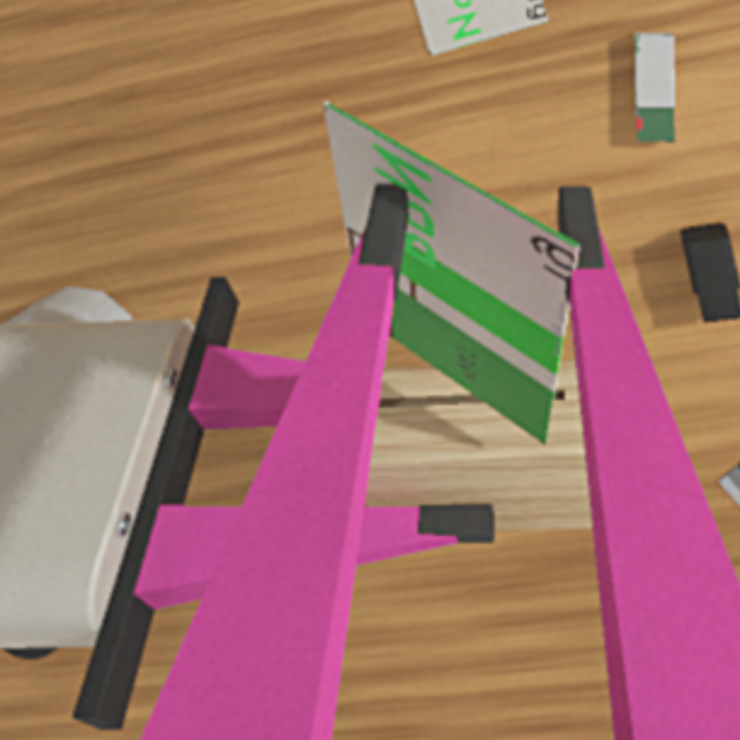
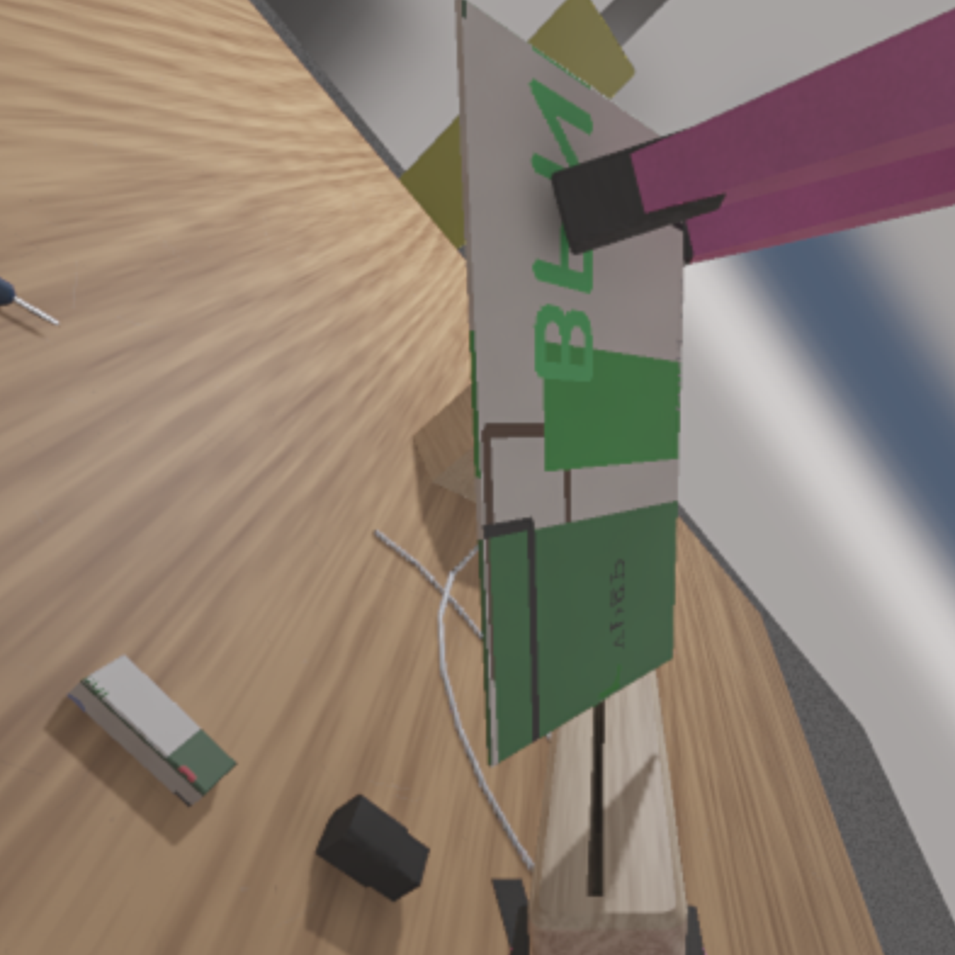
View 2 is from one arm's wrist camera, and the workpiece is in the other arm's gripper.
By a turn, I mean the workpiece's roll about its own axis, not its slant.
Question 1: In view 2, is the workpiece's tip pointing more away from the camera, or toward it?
away

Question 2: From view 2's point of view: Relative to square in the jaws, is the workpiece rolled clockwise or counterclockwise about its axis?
clockwise

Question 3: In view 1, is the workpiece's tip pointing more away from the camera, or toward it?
away

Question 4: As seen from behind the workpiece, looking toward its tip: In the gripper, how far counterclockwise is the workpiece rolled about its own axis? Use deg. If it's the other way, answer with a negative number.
-31

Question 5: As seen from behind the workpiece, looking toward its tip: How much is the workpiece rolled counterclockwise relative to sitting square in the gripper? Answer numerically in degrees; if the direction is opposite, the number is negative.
-31
